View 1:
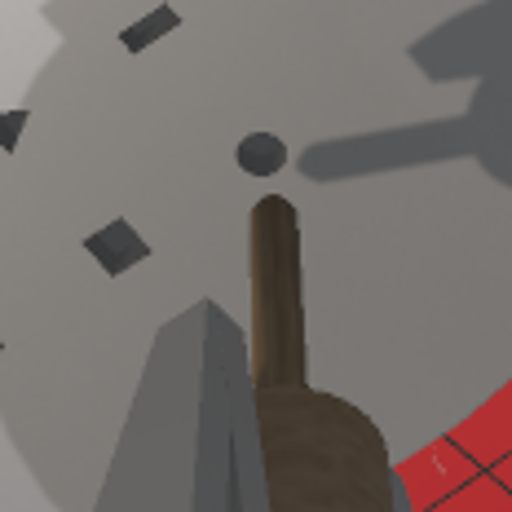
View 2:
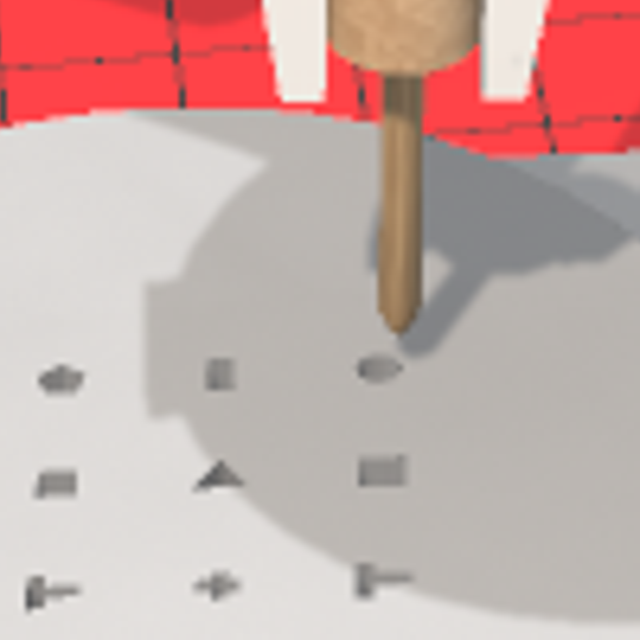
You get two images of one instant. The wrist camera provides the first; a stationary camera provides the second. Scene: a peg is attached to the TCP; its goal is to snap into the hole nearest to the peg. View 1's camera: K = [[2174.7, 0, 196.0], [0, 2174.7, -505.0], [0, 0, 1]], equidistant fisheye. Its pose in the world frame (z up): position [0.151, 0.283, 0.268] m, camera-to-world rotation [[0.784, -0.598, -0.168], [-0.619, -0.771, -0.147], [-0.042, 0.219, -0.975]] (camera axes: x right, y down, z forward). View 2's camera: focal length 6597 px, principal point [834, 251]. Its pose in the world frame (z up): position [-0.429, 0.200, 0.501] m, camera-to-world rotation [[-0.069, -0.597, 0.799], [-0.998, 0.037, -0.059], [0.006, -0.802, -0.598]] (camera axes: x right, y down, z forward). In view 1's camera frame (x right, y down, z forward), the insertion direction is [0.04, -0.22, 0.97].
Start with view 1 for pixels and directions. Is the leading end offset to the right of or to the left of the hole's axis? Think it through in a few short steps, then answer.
Leading end at [273, 201], hole at [261, 154]
Gap along the axis ≈ 5.0 mm
Pushed straight in, it lands at [273, 172]
Its miss has a component of 12.5 px to the right
Scale that way ≈ 11.39 px/mm
Offset = 12.5 / 11.39 = 1.1 mm
Answer: Right

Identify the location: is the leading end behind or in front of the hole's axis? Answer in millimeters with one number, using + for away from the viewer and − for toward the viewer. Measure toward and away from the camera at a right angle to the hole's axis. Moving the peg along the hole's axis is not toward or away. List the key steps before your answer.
View 1: leading end at [273, 201], hole at [261, 154]
View 2: leading end at [399, 329], hole at [379, 368]
Let g be the gap along the axis, d the offset away from view 1's camera, and s the offset to the right in view 1
s ≈ 1.1 mm
In view 1 it looks 4.1 mm out along the axis: 0.5 g + 0.87 d = 4.1
In view 2 it looks 3.8 mm out along the axis: 0.79 g - 0.39 d + 0.47 s = 3.8
Solving: g = 5.0 mm, d = 1.8 mm
Answer: 1.8

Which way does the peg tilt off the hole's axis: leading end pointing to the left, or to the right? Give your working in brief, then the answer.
Leading end at [273, 201]
30 mm back along its center line: [281, 417]
If it were straight, that would be at [268, 407]
The difference has a component of 13.2 px to the right
At about 13.54 px/mm, that's 13.2 / 13.54 = 1.0 mm
Its rear end leans asin(1.0 / 30) = 2° that way, so its leading end points to the left
Answer: Left

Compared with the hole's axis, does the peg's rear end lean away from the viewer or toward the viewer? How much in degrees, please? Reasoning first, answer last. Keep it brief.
Leading end at [273, 201]
30 mm back along its center line: [281, 417]
If it were straight, that would be at [268, 407]
The difference has a component of 10.0 px away from the viewer
At about 10.52 px/mm, that's 10.0 / 10.52 = 1.0 mm
Its rear end leans asin(1.0 / 30) = 2° that way, so its leading end points toward the viewer
Answer: Away, 2°
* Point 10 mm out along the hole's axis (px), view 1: [259, 213]
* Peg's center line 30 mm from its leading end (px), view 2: [402, 79]
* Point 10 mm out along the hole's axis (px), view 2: [375, 288]
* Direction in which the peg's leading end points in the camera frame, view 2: [-0.05, 0.81, 0.59]
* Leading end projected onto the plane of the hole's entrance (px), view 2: [400, 369]

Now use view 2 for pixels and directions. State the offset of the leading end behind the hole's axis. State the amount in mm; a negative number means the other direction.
-0.3
